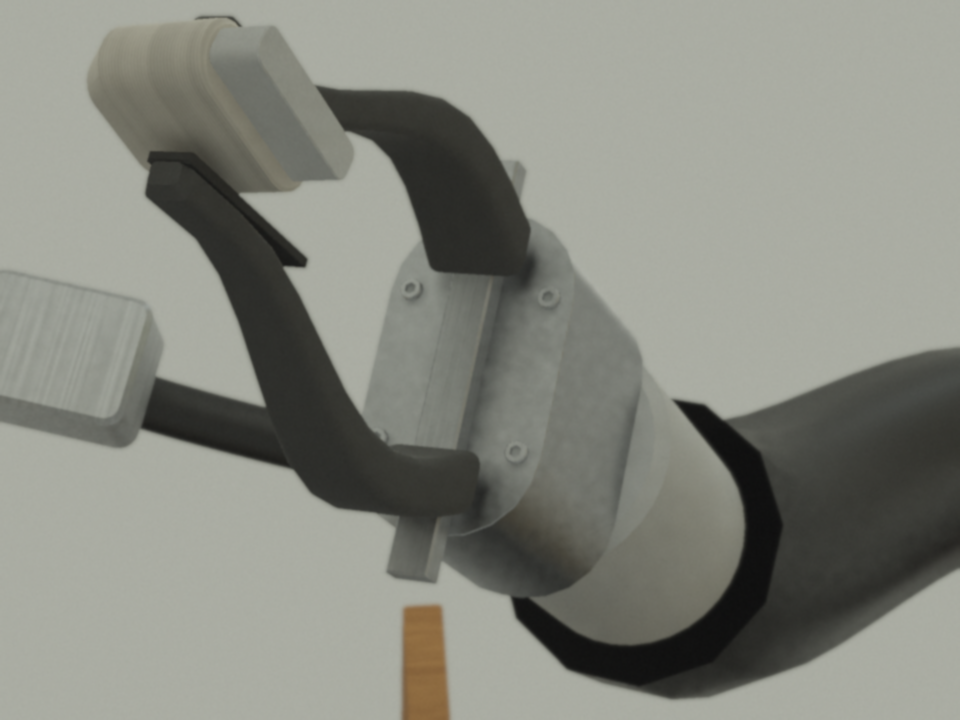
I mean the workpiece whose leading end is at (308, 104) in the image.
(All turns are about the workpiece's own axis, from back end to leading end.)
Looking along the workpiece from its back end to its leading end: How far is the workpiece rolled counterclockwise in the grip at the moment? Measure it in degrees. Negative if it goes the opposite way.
15

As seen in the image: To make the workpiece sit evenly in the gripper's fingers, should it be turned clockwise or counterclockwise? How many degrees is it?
counterclockwise, 15°
